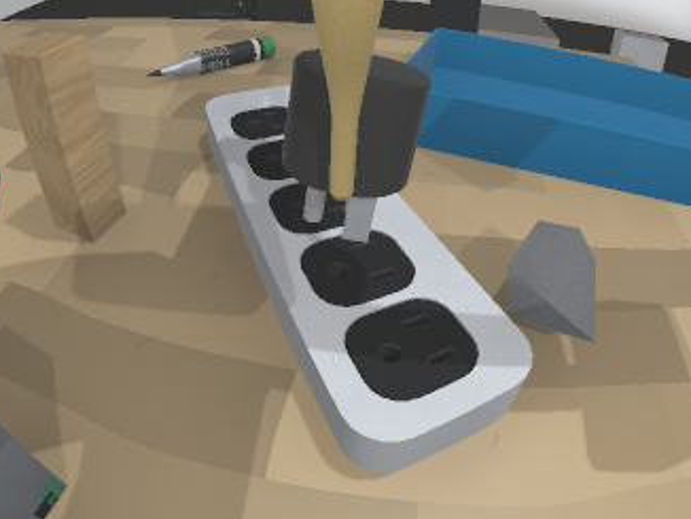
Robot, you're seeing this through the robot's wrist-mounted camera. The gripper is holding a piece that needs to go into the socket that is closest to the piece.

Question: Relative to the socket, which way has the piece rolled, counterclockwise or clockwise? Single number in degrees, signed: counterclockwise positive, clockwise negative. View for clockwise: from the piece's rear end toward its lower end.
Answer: -28
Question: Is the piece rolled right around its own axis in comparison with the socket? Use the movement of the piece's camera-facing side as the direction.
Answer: No
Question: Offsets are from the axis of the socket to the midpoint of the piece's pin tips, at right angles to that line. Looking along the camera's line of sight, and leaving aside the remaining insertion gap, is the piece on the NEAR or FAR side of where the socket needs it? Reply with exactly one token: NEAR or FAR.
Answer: NEAR
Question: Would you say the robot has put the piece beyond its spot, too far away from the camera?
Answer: No
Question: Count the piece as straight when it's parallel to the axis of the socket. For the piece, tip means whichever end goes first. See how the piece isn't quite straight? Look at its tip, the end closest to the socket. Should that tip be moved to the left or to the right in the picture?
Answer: Right
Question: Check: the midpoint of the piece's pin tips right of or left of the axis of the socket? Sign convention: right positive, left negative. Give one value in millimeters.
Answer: -6
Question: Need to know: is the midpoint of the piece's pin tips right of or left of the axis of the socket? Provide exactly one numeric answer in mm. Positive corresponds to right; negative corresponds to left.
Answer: -6
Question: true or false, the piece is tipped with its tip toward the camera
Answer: true
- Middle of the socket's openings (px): (357, 264)
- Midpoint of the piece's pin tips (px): (335, 222)
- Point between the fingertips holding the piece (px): (346, 148)
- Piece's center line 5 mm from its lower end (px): (338, 205)
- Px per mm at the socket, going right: 3.4
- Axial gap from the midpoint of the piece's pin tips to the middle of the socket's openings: 21 mm
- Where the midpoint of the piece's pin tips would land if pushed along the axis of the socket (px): (334, 279)
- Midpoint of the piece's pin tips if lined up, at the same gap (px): (360, 208)
